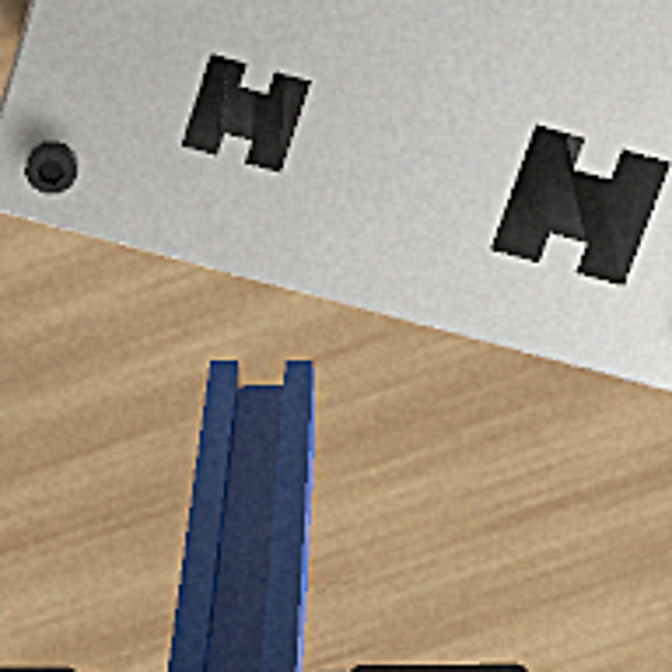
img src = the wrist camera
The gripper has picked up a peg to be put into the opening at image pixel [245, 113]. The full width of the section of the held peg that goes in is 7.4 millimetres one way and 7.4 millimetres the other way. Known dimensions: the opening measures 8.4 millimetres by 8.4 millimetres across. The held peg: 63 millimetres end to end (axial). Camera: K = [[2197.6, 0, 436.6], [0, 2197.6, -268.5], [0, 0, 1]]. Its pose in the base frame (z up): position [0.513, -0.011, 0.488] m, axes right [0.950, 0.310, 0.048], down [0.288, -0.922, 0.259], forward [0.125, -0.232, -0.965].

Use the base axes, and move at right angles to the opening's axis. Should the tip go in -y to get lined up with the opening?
no

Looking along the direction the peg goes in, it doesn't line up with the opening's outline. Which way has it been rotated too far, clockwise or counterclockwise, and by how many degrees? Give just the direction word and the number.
counterclockwise 17

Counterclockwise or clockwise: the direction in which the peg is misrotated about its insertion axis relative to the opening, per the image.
counterclockwise

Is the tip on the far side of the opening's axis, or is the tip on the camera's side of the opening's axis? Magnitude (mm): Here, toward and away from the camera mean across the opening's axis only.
far side, 11.6 mm

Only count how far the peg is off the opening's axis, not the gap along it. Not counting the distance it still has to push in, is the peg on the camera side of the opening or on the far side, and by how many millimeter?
On the far side, 11.6 mm.

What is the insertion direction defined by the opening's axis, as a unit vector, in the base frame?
[0.00, 0.00, -1.00]

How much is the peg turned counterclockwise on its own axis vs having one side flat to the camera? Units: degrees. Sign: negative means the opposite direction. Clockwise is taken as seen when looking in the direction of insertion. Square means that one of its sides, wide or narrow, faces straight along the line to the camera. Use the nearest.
5

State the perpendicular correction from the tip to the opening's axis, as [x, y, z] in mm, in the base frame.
[-5.3, 10.6, 0.0]
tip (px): [262, 405]
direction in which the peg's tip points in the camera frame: [-0.02, -0.29, 0.96]
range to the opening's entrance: 18.1 cm
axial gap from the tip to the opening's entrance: 23.8 mm
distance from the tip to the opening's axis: 11.9 mm
